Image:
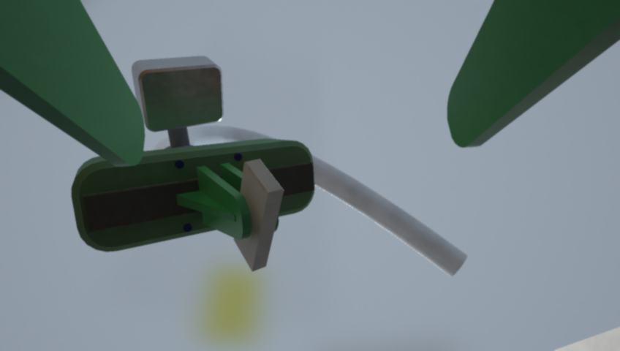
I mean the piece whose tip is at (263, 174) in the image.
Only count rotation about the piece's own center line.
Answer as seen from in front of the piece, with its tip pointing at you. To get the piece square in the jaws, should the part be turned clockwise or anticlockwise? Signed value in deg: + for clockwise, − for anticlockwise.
5.9
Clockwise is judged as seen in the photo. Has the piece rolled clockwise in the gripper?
no
